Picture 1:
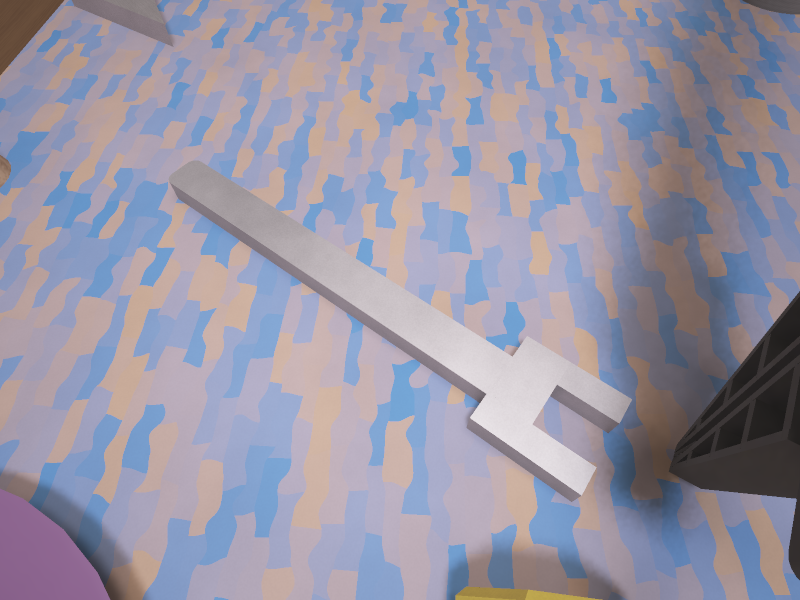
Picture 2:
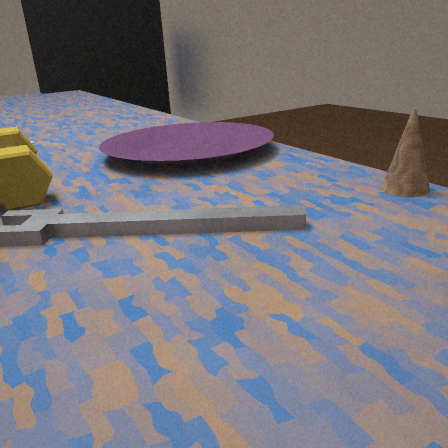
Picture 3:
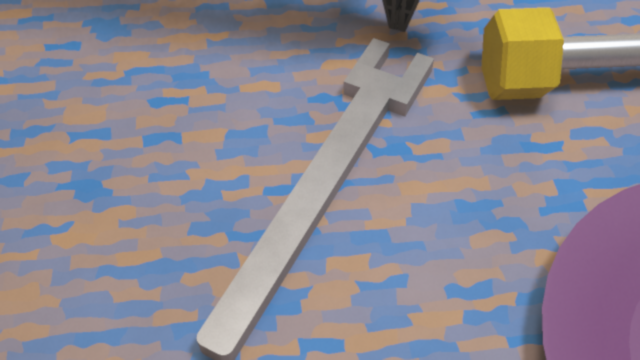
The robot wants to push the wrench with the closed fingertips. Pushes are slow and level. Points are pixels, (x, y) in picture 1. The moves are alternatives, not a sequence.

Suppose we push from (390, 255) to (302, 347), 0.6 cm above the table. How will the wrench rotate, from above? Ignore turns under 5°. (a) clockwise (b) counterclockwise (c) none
b

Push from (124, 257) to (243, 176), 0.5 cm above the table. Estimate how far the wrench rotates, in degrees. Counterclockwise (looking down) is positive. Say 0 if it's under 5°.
-14

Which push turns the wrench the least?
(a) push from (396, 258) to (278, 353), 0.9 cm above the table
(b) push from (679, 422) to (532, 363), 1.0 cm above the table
(b)

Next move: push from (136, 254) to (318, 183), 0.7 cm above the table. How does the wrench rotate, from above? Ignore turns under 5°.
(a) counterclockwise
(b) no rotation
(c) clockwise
c

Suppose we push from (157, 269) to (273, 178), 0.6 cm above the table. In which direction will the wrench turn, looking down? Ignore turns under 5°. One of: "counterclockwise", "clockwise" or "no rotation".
clockwise

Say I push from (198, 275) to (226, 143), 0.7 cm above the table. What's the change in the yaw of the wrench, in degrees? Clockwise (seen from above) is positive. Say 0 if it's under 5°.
15

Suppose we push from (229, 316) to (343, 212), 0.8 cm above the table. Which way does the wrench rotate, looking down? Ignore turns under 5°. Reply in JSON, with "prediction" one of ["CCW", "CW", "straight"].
{"prediction": "CW"}
